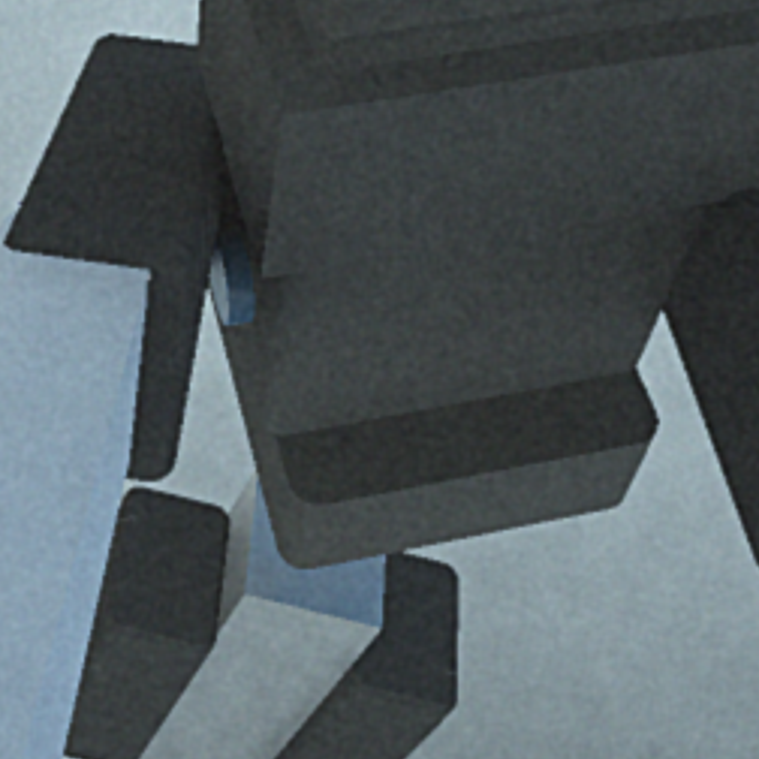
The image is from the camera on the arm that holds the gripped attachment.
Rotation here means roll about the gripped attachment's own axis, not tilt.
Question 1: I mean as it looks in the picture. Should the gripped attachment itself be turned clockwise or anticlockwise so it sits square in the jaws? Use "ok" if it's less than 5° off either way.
Clockwise
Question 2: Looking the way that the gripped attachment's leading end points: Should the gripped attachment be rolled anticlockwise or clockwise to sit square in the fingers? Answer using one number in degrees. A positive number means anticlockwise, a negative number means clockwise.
-20
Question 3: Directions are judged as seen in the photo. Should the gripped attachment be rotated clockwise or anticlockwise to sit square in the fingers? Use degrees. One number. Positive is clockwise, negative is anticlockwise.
20
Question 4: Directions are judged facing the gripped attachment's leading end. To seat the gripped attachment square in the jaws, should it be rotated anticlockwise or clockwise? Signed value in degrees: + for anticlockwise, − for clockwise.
20
